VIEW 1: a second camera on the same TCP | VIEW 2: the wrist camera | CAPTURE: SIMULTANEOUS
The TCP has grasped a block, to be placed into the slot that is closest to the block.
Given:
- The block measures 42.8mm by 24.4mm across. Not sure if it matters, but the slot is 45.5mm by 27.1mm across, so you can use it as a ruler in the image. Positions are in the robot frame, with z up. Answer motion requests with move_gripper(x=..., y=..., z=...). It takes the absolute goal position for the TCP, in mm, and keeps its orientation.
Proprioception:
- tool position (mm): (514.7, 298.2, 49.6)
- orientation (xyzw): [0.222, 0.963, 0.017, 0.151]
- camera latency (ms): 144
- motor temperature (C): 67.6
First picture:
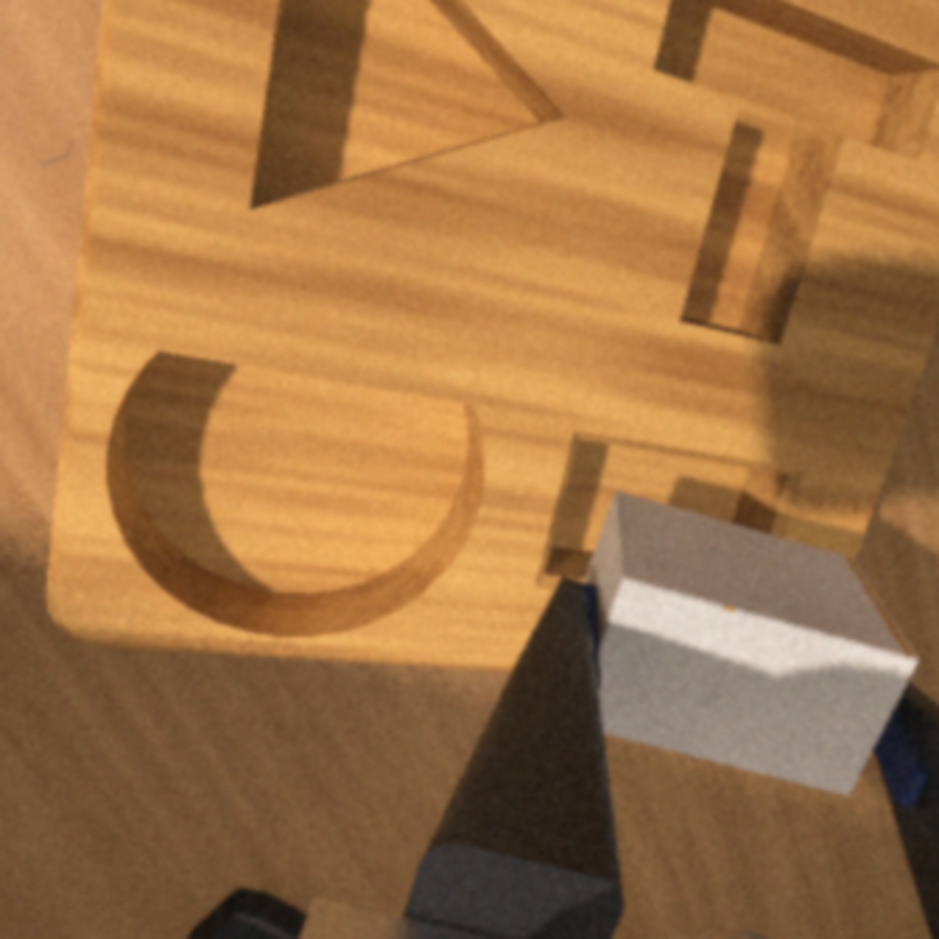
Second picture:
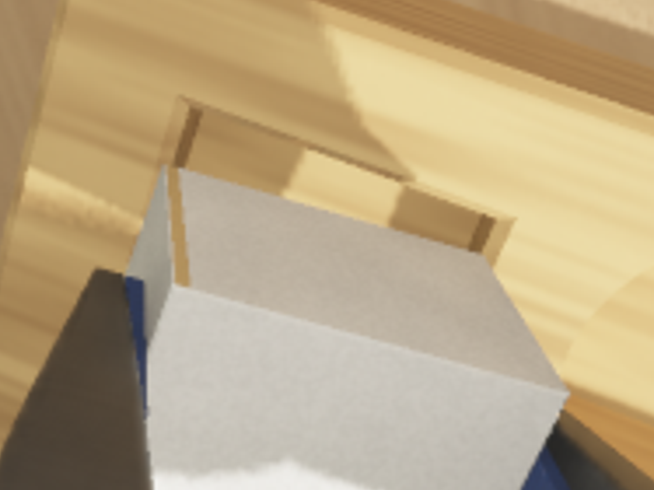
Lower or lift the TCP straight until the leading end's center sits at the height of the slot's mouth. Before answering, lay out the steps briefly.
Now at (514.7, 298.2, 49.6)
Move by (0.0, 0.0, -18.8)
x: 514.7 + 0.0 = 514.7
y: 298.2 + 0.0 = 298.2
z: 49.6 - 18.8 = 30.8
Answer: move_gripper(x=514.7, y=298.2, z=30.8)
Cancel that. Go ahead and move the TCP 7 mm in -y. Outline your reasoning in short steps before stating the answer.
Now at (514.7, 298.2, 49.6)
Move by (0.0, -7.0, 0.0)
x: 514.7 + 0.0 = 514.7
y: 298.2 - 7.0 = 291.2
z: 49.6 + 0.0 = 49.6
Answer: move_gripper(x=514.7, y=291.2, z=49.6)
